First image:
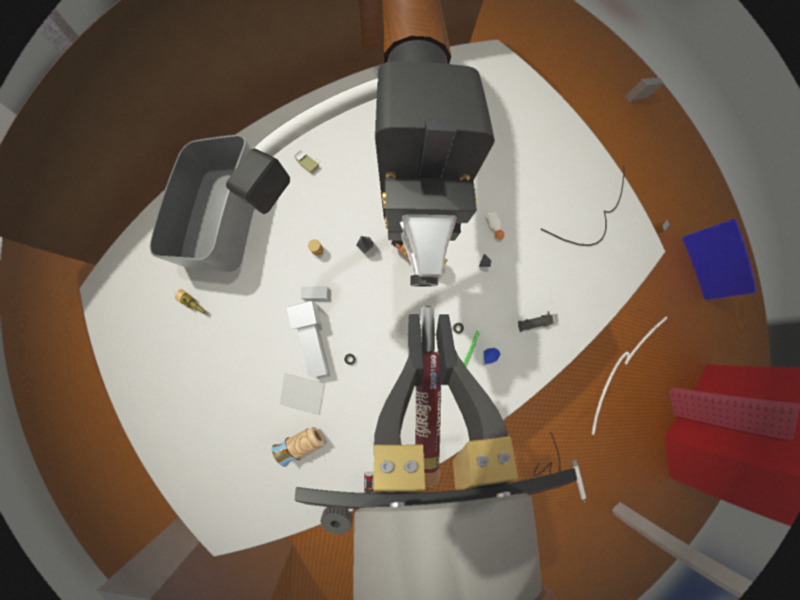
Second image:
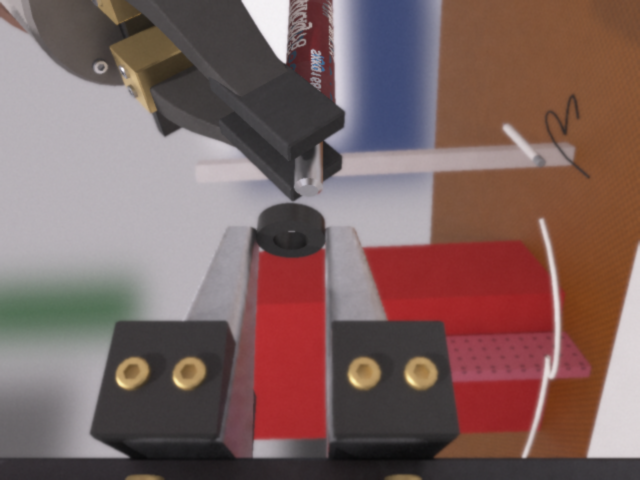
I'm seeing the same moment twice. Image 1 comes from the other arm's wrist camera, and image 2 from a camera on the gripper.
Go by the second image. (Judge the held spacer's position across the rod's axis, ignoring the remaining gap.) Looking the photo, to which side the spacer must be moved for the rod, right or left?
Right
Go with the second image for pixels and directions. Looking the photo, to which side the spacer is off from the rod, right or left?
Left
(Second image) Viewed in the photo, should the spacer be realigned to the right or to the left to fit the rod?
Right
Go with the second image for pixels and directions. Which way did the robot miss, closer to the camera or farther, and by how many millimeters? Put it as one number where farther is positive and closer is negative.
-2.1 mm
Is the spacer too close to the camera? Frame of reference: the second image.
Yes.
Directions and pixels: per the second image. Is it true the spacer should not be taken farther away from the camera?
No
